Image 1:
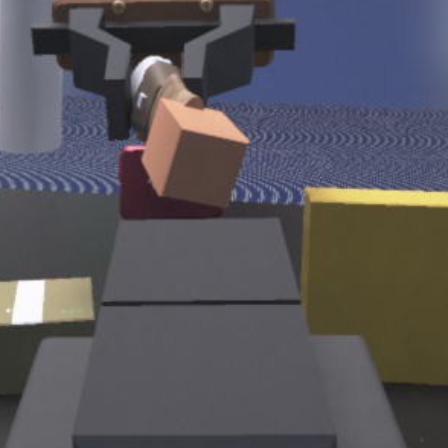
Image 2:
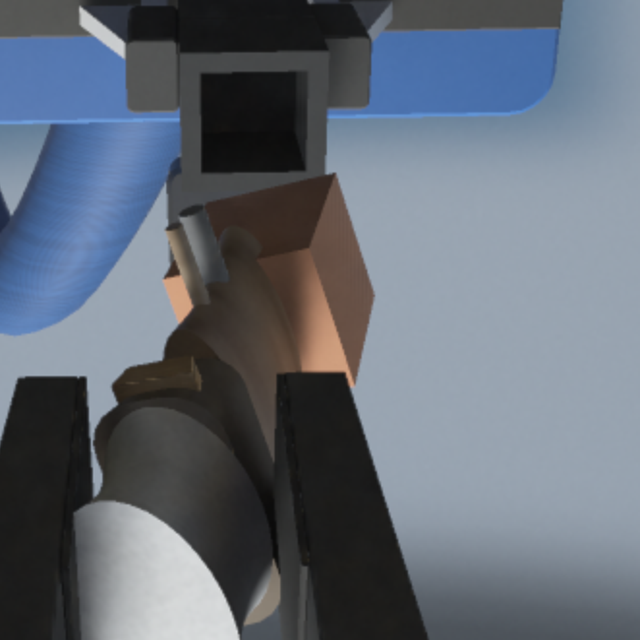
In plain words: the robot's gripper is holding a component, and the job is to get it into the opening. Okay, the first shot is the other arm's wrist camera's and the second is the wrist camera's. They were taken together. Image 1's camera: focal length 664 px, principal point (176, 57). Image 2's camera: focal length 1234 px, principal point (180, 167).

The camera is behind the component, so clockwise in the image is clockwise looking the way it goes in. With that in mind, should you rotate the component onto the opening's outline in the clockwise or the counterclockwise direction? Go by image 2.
Rotate it in the clockwise direction.
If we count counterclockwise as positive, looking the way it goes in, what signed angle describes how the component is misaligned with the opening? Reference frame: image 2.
19°
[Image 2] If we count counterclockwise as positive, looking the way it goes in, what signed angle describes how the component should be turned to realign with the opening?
-19°
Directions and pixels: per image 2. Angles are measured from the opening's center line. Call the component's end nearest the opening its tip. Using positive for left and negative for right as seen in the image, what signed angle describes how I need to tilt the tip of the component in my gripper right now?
14°
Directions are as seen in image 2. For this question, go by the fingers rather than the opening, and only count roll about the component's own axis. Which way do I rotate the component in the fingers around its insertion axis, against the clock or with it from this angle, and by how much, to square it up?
With the clock, 19°
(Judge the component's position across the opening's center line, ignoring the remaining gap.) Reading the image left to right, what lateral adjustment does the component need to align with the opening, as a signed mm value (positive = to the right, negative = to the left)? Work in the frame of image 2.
-1.8 mm
